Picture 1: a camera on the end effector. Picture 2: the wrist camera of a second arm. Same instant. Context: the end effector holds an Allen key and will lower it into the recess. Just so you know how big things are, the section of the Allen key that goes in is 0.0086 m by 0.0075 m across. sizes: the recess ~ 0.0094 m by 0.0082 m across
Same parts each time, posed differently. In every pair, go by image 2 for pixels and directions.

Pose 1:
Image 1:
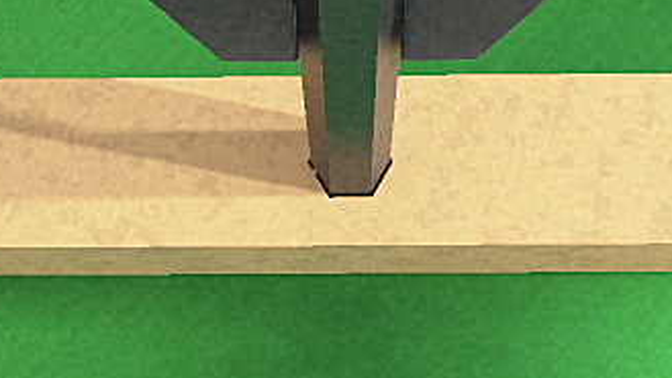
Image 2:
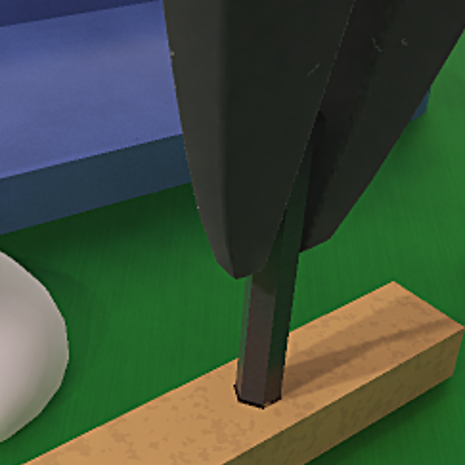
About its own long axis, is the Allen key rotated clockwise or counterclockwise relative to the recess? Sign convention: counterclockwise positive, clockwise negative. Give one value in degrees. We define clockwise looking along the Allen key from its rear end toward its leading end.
0

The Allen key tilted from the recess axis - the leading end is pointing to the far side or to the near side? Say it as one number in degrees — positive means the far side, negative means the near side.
0

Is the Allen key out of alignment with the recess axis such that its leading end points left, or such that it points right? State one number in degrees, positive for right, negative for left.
0

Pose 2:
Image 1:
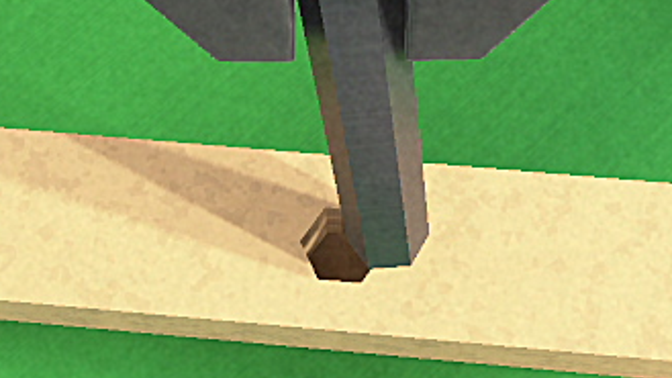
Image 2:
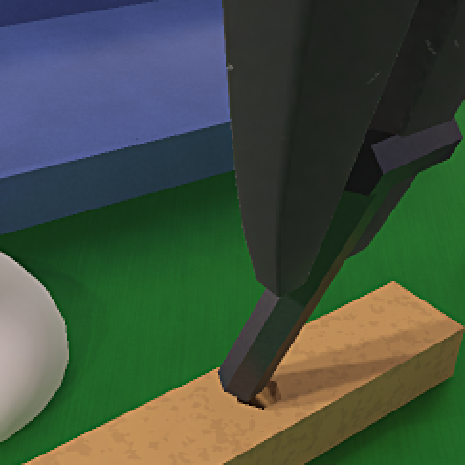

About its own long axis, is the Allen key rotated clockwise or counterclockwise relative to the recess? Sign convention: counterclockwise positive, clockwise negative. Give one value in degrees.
8

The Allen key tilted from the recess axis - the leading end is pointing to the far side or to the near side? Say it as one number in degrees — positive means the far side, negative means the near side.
7

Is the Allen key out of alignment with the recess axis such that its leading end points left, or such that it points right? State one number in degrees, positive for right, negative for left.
-18

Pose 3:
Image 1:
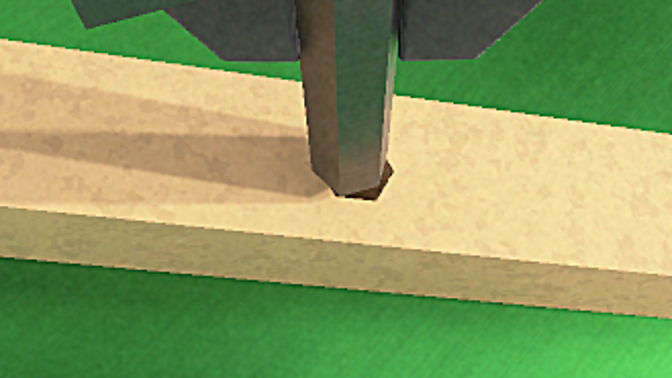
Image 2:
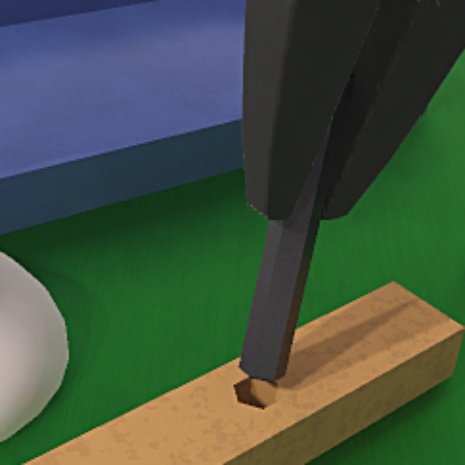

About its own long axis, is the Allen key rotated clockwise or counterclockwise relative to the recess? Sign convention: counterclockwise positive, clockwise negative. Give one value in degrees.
16

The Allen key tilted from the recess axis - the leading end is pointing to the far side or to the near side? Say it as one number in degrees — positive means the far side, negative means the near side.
-20

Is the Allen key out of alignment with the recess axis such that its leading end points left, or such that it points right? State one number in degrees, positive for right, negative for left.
-6

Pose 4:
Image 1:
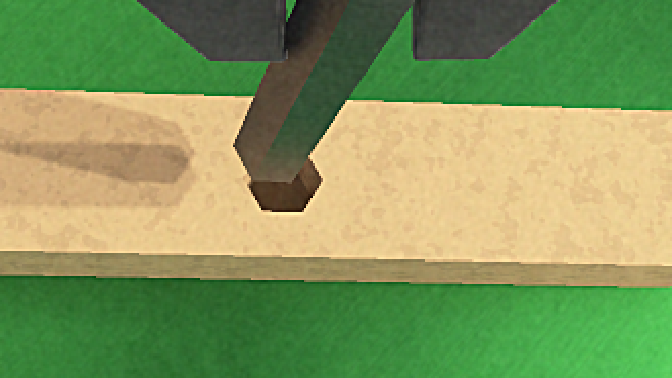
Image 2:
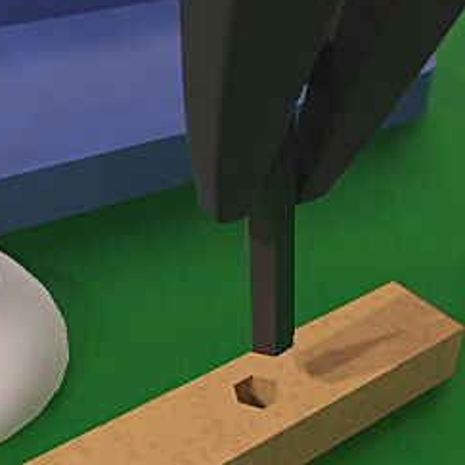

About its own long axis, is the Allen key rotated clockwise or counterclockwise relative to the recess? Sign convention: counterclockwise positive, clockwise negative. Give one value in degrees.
0

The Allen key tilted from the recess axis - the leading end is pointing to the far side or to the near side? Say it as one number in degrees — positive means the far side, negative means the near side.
4

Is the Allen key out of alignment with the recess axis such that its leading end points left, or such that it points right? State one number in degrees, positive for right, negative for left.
6

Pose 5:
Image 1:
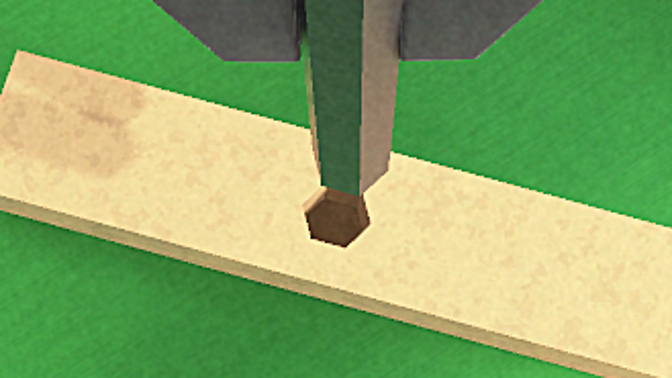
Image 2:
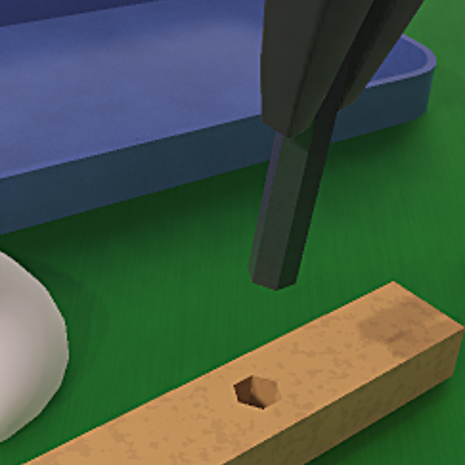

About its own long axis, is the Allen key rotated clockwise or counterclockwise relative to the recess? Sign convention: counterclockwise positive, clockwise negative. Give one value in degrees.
-2

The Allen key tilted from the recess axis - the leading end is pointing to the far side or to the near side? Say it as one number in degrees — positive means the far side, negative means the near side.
-1

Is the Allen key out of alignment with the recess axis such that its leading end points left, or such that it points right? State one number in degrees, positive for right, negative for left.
-5

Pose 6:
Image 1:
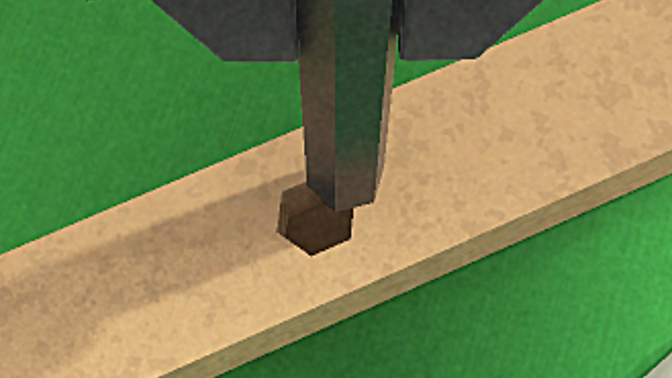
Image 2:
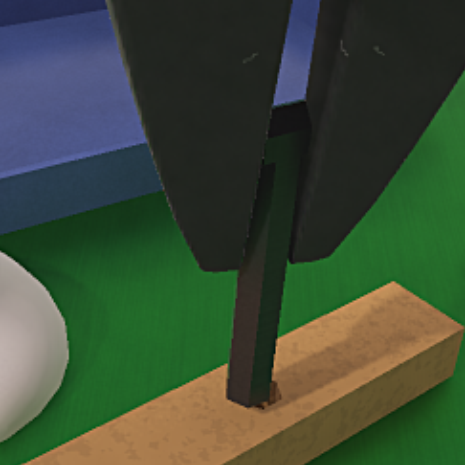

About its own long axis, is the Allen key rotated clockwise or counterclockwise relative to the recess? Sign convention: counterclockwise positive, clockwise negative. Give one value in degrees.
-9

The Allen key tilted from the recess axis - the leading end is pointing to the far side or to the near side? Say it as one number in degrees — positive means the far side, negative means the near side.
3

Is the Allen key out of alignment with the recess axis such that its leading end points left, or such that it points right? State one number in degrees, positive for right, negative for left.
0
